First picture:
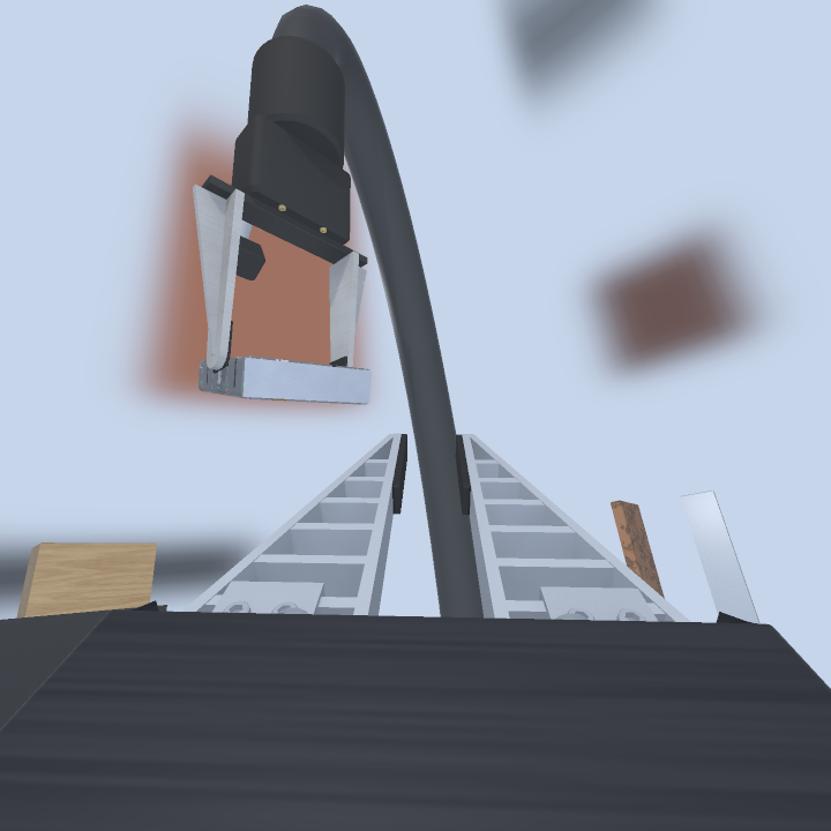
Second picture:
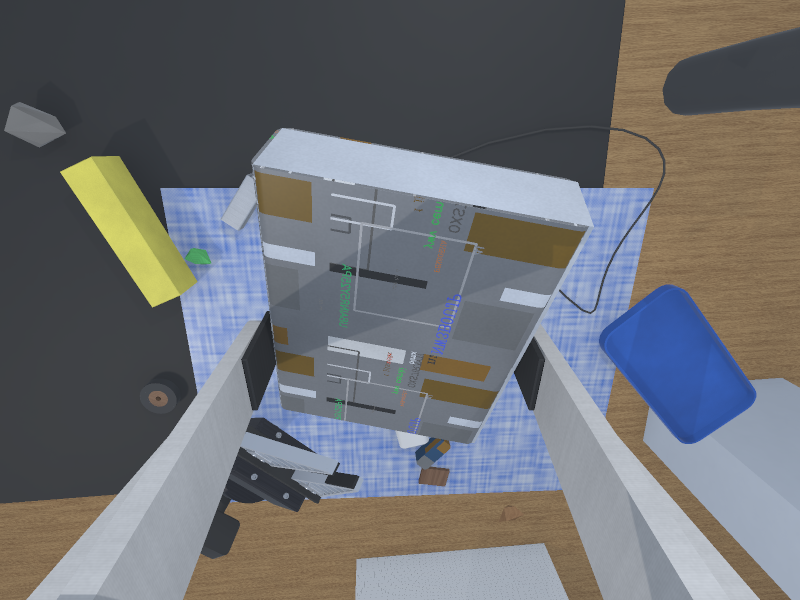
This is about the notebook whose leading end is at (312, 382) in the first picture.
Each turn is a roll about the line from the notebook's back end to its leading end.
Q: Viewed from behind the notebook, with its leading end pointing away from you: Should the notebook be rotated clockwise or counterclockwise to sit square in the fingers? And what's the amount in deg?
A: counterclockwise, 7.8°
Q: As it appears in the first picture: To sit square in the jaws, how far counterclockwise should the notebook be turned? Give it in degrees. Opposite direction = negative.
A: -7.8
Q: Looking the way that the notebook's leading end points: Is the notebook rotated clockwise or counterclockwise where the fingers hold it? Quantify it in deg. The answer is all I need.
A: clockwise, 7.8°
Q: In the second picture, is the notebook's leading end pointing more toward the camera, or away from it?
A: away
